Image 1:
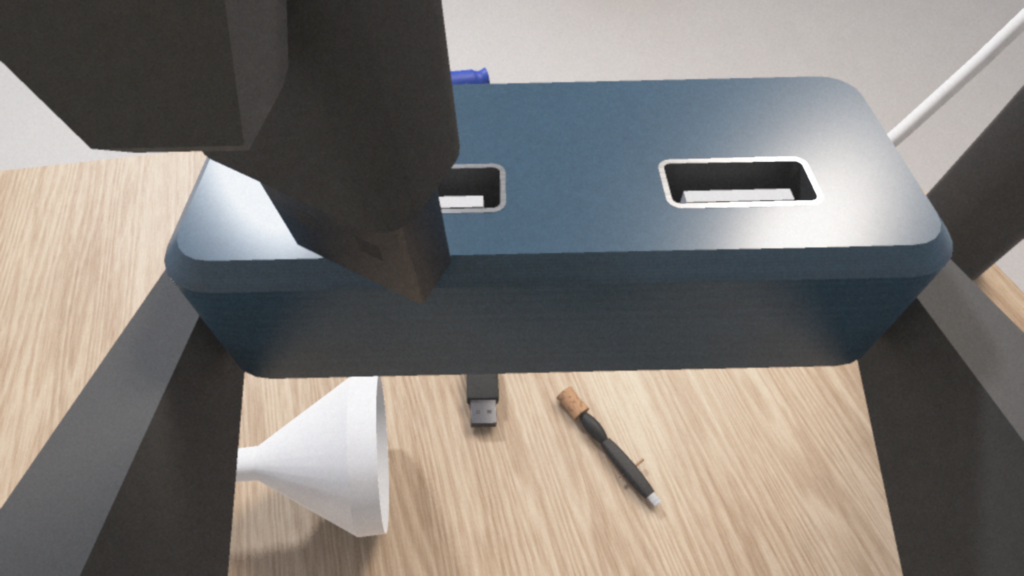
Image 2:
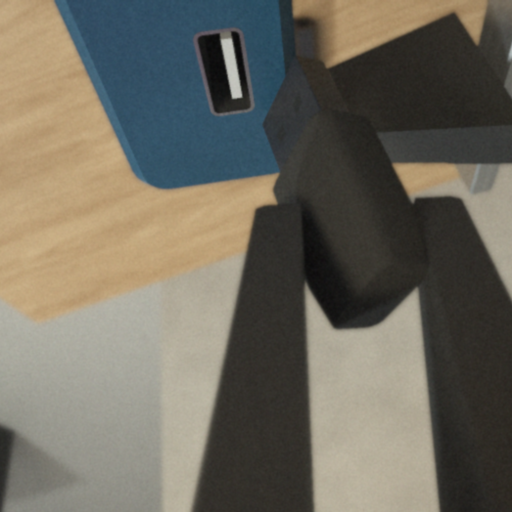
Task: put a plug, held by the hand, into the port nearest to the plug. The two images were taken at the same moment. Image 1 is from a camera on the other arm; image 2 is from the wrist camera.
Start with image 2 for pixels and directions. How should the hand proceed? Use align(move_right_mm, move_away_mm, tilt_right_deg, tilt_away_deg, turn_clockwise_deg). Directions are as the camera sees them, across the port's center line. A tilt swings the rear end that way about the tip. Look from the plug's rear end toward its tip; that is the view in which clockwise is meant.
align(-8.3, -3.9, -8, 0, -29)
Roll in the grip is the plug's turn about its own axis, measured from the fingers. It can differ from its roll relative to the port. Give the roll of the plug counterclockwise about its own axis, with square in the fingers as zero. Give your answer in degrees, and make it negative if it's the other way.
-29
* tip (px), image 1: (373, 253)
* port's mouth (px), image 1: (429, 188)
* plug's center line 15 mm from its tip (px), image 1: (317, 113)
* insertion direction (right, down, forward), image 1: [0.01, 0.60, 0.80]
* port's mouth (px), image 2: (225, 75)
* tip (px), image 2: (291, 93)
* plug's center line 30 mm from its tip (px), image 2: (367, 268)
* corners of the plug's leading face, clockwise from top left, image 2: (295, 53), (324, 60), (288, 128), (261, 124)
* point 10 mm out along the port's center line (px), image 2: (233, 129)
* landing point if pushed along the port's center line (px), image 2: (290, 88)
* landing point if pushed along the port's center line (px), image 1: (376, 262)
